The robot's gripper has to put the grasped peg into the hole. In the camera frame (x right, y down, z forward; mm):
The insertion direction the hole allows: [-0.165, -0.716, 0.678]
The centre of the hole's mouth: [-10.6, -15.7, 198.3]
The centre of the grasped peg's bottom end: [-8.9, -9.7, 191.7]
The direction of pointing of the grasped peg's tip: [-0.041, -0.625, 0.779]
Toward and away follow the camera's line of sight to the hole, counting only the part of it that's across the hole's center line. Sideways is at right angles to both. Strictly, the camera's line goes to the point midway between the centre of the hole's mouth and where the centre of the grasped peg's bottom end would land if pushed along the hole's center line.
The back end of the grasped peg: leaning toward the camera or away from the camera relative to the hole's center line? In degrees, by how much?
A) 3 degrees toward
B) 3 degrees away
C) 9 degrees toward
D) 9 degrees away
C

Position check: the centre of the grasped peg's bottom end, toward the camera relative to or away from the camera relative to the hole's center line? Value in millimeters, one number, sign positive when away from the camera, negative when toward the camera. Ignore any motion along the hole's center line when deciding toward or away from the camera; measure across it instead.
-0.6

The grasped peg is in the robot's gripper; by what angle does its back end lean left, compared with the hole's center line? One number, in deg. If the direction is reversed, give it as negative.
+6
